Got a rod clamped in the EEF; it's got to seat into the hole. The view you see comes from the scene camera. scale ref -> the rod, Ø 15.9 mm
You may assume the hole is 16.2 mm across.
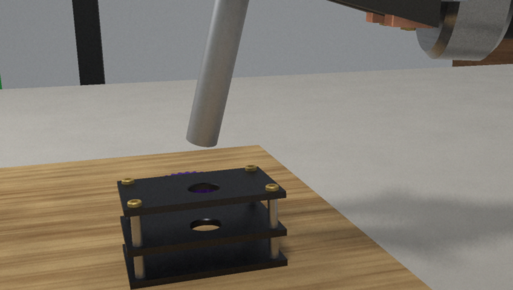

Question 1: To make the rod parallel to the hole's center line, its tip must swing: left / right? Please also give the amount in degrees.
Right, 13.8 deg

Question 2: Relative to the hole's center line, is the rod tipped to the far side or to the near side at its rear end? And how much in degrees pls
Near side, 10.0 deg

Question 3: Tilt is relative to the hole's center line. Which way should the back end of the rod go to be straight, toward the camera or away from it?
Away from the camera, by 10.0°.
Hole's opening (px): [203, 187]
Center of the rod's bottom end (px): [201, 140]
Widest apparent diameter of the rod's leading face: 32 px
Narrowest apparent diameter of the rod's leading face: 12 px
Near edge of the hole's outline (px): [204, 192]
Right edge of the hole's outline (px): [219, 186]
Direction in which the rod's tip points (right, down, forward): [-0.23, 0.90, 0.36]
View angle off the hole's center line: 72.8 deg
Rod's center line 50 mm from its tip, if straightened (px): [196, 39]
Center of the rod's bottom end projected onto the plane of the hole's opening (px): [203, 186]
